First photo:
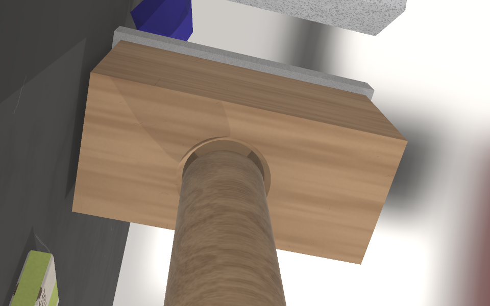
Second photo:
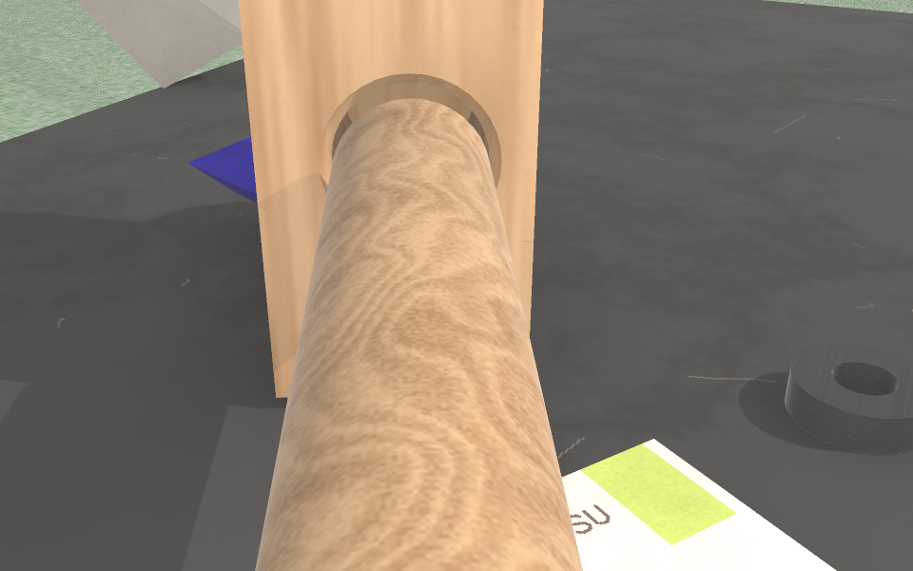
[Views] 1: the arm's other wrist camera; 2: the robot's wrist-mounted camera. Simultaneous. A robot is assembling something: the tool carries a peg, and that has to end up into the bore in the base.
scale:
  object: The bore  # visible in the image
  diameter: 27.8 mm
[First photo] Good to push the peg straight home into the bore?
Yes. It's lined up and straight, so slide it straight in.
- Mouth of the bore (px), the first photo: (223, 180)
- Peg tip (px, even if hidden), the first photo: (222, 185)
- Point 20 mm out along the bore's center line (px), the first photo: (224, 209)
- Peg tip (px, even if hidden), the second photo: (411, 171)
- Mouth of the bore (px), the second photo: (410, 163)
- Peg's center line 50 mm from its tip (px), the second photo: (413, 309)
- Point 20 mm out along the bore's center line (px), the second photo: (411, 207)
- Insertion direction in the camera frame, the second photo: [-0.04, -0.45, 0.89]
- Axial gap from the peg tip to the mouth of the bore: 3.5 mm
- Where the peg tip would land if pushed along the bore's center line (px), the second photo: (411, 165)
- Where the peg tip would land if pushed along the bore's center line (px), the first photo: (222, 181)
